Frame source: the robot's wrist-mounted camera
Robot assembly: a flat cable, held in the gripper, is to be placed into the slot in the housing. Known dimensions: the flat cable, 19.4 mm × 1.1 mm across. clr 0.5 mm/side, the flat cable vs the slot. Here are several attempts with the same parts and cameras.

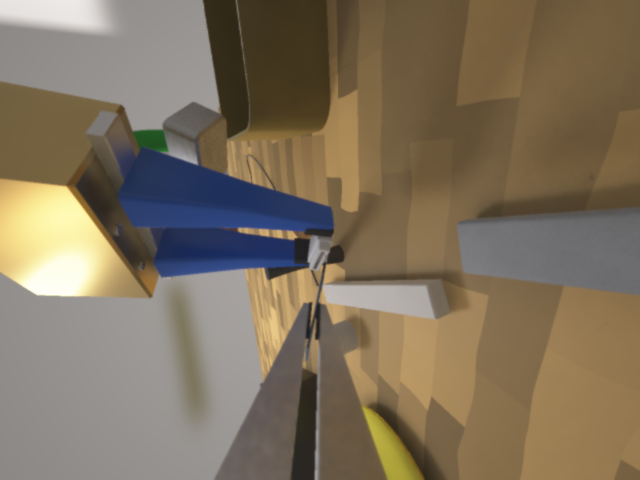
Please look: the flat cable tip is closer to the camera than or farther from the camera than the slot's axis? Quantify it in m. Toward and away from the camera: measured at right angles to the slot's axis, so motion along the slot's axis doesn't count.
closer, 0.0134 m
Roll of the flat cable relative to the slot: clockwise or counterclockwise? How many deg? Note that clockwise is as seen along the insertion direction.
counterclockwise, 12 degrees
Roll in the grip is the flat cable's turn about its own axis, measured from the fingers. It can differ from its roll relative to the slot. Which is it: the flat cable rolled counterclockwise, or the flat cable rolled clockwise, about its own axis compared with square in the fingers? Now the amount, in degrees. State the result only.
0 degrees
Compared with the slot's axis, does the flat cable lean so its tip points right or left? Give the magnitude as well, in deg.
right, 6 degrees
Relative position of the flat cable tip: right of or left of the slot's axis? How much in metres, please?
right, 0.0035 m
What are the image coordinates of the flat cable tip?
(325, 265)
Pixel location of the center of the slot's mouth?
(318, 261)
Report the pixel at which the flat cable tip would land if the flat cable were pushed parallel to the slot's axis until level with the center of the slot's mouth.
(326, 248)

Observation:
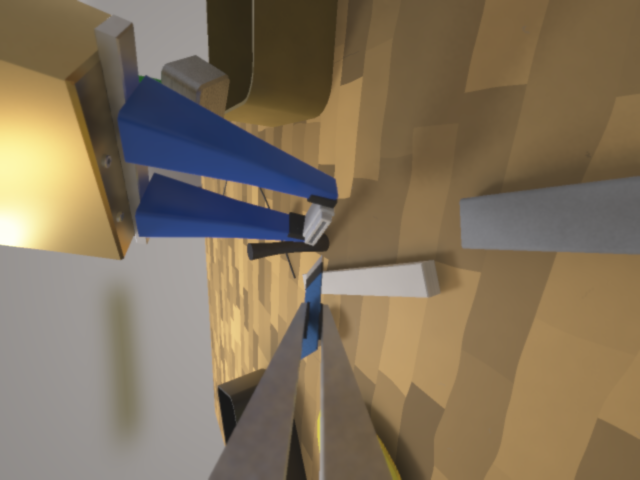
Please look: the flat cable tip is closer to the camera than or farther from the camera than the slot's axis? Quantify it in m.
farther, 0.0002 m
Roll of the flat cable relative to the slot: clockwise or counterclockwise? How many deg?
0 degrees
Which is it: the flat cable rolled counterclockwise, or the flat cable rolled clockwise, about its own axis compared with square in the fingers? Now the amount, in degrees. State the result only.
clockwise, 21 degrees
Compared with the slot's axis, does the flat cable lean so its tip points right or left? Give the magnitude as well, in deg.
0 degrees
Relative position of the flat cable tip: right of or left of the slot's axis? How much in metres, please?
right, 0.0003 m
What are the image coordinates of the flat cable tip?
(315, 264)
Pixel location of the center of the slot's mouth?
(317, 233)
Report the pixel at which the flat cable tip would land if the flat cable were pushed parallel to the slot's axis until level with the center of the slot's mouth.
(317, 233)
